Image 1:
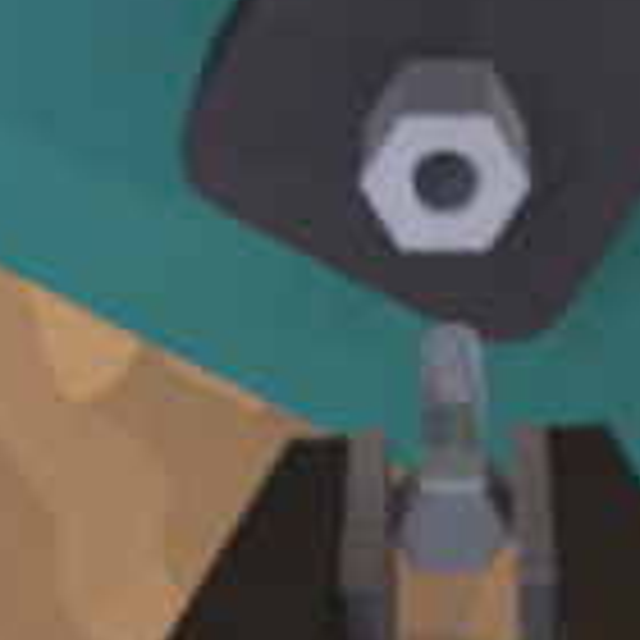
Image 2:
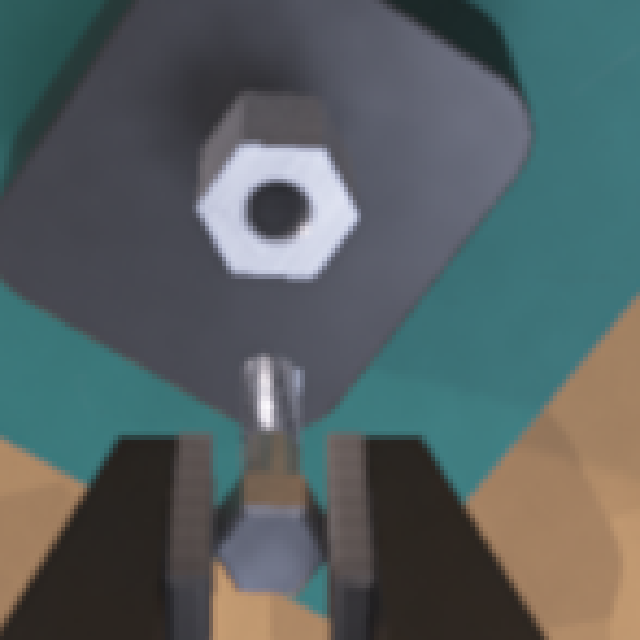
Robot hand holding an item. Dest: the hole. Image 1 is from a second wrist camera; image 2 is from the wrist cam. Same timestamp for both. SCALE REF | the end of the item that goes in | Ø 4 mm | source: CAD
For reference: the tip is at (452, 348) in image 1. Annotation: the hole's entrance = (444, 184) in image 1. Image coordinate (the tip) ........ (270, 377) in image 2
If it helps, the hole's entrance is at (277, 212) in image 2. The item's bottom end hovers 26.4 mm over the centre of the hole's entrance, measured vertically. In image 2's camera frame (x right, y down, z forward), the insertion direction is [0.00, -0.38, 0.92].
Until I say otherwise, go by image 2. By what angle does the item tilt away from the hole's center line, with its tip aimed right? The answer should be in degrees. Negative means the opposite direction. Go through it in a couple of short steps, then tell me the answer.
Tip at (270, 377)
20 mm back along its center line: (270, 547)
If it were straight, that would be at (270, 547)
The difference has a component of 0.1 px left
At about 16.79 px/mm, that's 0.1 / 16.79 = 0.0 mm
Its back end leans asin(0.0 / 20) = 0° that way
=> 0
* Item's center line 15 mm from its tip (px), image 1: (452, 475)
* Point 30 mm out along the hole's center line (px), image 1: (443, 380)
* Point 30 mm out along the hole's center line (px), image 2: (279, 401)
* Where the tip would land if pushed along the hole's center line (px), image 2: (270, 215)
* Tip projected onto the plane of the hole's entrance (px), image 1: (452, 180)
